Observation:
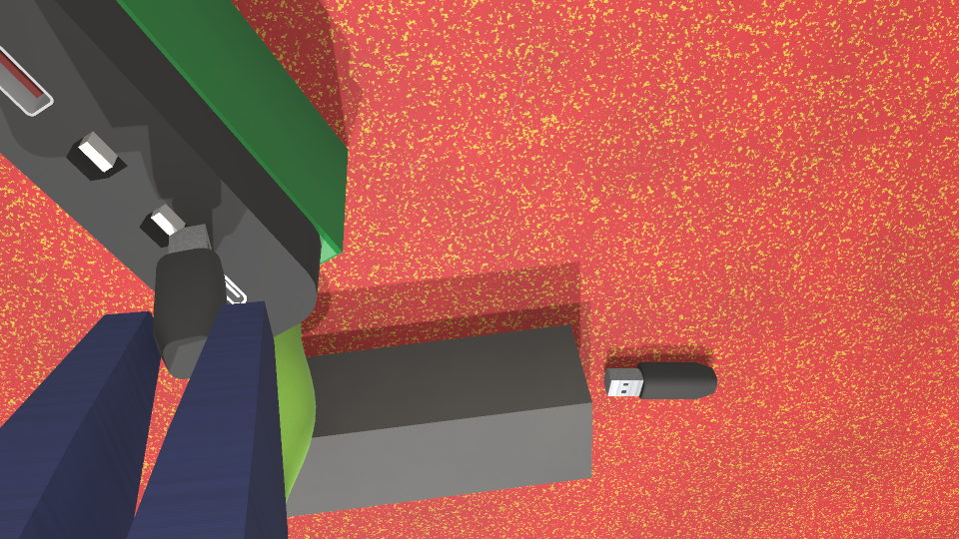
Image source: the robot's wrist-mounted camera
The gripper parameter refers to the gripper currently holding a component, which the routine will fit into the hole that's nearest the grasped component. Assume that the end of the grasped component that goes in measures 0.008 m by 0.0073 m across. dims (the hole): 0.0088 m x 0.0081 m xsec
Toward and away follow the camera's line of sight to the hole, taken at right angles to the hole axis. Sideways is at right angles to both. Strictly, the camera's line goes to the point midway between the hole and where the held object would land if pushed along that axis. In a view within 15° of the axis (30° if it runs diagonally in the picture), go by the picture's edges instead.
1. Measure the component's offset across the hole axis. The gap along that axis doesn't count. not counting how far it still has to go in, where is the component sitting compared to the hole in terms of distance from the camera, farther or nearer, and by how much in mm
farther, 1.0 mm

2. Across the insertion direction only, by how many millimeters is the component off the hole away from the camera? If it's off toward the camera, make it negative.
+1.0 mm

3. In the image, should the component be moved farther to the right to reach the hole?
No

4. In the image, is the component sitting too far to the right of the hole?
Yes

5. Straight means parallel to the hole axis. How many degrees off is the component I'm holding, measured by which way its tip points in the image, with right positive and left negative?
-7.5°

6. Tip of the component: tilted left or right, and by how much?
Left by 7.5°

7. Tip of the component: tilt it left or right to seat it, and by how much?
Right by 7.5°

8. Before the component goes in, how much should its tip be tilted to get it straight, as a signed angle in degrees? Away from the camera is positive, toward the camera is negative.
-10.2°

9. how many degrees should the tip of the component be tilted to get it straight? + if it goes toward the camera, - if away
+10.2°

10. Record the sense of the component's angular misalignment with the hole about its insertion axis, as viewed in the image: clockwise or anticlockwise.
clockwise
